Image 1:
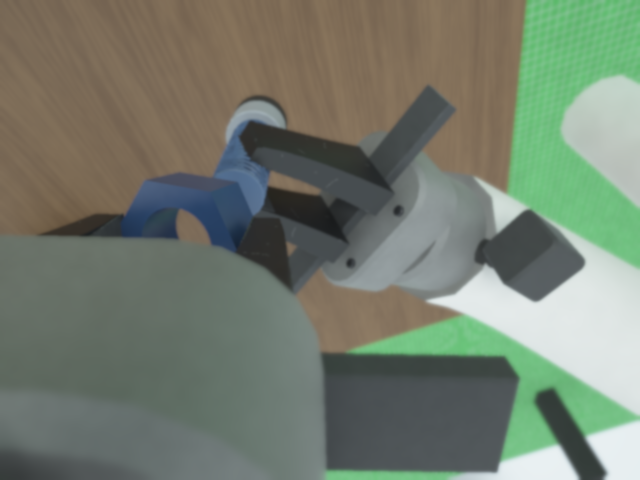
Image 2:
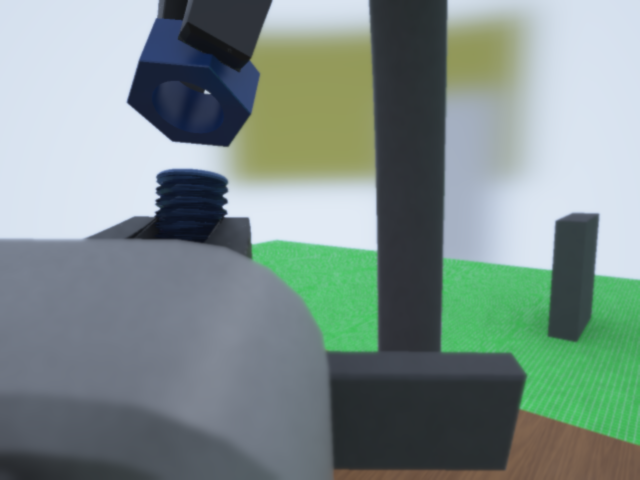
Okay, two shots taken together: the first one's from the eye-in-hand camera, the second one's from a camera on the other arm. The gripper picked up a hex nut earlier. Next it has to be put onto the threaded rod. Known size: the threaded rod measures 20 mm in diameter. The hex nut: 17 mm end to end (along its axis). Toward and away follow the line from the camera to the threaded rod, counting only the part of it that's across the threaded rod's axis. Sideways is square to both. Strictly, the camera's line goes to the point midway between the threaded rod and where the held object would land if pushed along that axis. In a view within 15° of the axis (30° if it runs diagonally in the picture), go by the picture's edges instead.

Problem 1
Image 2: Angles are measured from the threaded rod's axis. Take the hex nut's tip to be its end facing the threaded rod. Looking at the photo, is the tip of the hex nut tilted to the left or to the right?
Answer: To the left.

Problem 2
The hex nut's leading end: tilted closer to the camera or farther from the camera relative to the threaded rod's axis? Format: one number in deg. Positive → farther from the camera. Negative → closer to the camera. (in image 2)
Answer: -19

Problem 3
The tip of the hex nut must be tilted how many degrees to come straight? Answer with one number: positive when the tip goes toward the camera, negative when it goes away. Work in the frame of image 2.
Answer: -19°

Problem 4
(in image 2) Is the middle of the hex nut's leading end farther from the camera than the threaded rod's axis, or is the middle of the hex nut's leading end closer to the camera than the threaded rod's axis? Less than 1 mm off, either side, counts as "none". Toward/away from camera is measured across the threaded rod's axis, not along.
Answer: Farther

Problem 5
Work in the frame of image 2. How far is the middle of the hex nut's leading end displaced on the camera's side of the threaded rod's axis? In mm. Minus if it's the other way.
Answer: -5.1

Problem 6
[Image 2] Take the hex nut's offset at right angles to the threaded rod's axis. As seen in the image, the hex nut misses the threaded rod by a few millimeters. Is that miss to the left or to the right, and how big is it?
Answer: To the left, 2.1 mm

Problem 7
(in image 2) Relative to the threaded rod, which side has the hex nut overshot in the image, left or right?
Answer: Left

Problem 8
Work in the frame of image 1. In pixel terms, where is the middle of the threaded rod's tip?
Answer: (236, 195)

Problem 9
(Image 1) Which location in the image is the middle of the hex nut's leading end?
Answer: (206, 229)

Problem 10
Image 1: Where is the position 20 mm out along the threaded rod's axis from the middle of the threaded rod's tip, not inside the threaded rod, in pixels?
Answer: (225, 225)

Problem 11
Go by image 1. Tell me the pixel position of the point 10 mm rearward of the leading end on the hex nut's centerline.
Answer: (189, 238)

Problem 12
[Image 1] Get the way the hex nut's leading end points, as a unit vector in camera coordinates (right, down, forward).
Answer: [0.25, -0.28, 0.93]

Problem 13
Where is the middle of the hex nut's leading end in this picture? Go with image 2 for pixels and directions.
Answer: (188, 108)

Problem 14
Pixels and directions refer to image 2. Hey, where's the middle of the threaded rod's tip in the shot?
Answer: (193, 177)

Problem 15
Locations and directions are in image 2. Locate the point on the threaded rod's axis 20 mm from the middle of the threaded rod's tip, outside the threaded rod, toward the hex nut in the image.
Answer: (195, 107)

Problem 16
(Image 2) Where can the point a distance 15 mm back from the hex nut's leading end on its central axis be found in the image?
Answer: (199, 72)

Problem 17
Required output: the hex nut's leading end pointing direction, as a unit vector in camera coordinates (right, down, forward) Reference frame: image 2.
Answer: [-0.09, 0.88, -0.46]

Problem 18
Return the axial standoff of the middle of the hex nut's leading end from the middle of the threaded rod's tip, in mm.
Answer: 21.5 mm

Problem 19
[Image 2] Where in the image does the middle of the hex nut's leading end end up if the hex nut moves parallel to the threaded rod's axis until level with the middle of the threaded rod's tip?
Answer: (185, 181)

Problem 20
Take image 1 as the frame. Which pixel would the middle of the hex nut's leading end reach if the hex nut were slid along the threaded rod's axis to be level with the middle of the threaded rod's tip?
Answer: (220, 196)

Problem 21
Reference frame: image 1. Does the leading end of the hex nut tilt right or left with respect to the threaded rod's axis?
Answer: Right

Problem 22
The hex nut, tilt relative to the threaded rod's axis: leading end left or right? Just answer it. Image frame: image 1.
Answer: Right
